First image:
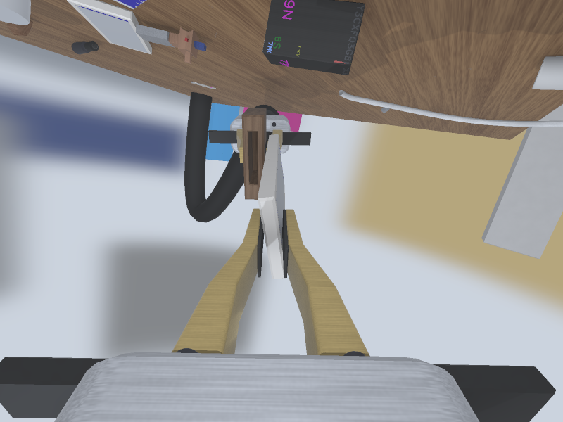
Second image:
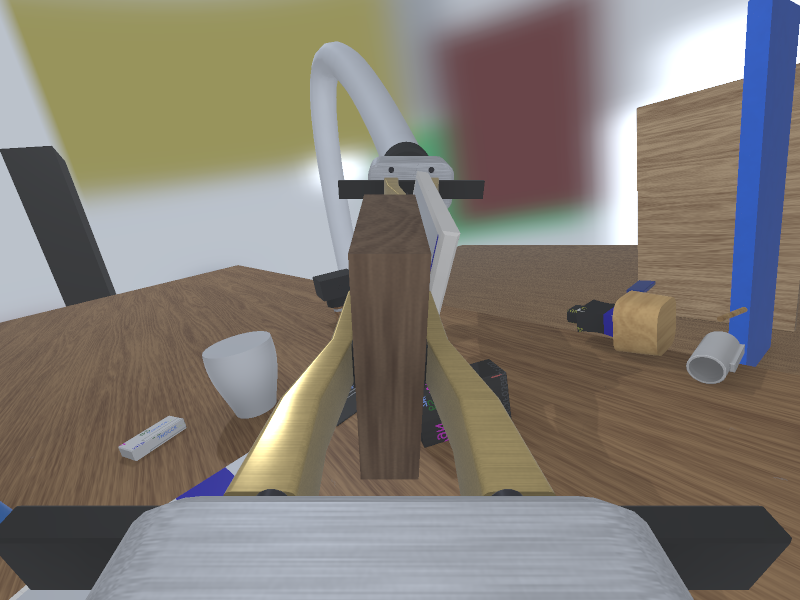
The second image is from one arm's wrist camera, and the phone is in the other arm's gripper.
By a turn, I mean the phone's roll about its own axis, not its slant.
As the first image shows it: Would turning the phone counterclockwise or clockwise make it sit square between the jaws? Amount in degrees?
clockwise, 8 deg

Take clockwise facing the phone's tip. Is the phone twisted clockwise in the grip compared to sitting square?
yes

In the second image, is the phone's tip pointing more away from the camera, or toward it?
toward

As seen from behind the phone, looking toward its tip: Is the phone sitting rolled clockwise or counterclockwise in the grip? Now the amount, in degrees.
counterclockwise, 8 deg

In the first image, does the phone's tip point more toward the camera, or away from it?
away
